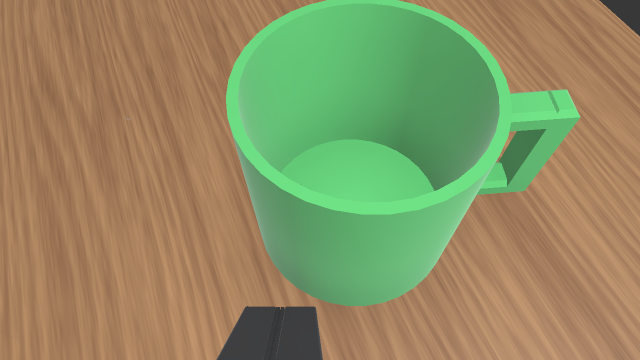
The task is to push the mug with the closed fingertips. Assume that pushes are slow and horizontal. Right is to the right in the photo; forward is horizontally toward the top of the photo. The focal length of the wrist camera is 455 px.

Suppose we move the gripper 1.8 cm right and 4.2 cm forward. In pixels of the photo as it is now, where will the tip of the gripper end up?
(347, 183)

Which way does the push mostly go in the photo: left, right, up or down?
up

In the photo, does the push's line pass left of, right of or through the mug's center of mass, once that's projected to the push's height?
Through it

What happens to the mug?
It slides along with almost no turn.

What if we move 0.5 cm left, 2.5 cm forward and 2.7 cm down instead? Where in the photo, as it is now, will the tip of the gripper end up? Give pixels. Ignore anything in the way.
(275, 269)

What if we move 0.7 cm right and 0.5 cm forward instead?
(307, 307)
